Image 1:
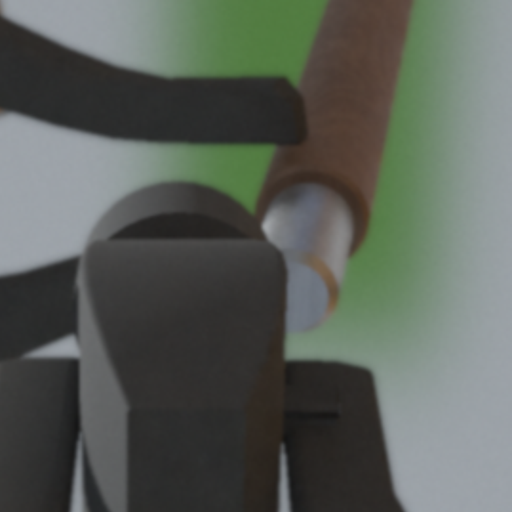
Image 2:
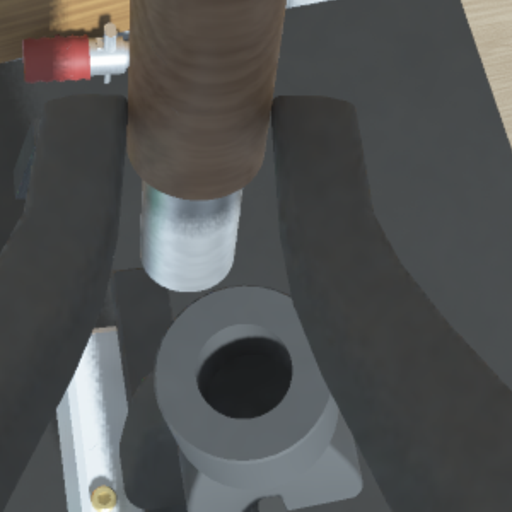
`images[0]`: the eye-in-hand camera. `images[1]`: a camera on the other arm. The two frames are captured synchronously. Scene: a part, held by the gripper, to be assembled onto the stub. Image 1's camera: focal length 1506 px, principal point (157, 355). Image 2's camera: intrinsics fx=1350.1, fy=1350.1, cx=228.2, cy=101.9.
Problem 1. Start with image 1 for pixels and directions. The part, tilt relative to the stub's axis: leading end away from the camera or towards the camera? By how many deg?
away, 15°
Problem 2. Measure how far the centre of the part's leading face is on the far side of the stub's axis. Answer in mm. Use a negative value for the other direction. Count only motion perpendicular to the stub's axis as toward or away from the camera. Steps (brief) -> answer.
Image 1: leading end at (177, 276), stub at (289, 296)
Image 2: leading end at (243, 370), stub at (186, 257)
Let g be the gap along the axis, d the offset away from image 1's camera, and s the offset to the right in image 1
s ≈ -11.8 mm
In image 1 it looks 1.1 mm out along the axis: 0.49 g + 0.87 d + 0.07 s = 1.1
In image 2 it looks 7.3 mm across the axis (right is positive): -0.88 d - 0.48 s = 7.3
Solving: g = 7.2 mm, d = -1.9 mm
Answer: -1.9
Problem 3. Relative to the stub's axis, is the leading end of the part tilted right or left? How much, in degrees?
left, 8°
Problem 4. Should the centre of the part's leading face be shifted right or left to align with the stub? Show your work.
Leading end at (177, 276), stub at (289, 296)
Gap along the axis ≈ 7.2 mm
Pushed straight on, it lands at (190, 245)
Its miss has a component of 110.3 px left
Scale that way ≈ 9.32 px/mm
Offset = 110.3 / 9.32 = 11.8 mm
Answer: right
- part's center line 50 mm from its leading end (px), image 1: (184, 470)
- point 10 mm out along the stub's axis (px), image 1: (276, 342)
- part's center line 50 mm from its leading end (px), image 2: (273, 470)
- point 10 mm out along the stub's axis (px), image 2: (182, 306)
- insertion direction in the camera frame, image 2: [0.07, -0.66, -0.75]
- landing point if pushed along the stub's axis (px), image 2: (249, 336)
